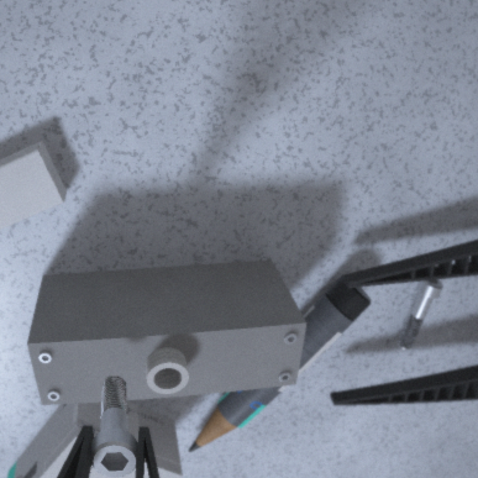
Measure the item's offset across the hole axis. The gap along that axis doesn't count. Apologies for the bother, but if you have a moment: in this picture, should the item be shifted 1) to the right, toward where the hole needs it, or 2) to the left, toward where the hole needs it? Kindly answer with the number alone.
1

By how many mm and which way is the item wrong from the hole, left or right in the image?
17.5 mm left

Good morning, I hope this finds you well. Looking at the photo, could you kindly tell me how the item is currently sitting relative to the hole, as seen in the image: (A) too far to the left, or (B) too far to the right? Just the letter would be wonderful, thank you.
A

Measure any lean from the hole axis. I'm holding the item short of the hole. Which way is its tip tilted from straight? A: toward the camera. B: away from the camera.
B

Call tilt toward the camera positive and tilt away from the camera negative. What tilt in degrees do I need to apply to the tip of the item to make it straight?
+11°

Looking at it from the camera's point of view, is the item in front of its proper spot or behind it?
front
